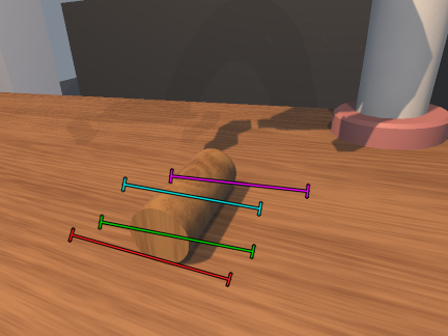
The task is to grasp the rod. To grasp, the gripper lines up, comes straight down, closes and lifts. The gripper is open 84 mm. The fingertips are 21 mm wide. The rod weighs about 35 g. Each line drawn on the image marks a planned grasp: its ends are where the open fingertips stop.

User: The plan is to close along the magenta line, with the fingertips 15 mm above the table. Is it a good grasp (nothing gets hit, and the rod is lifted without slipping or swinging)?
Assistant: Yes.
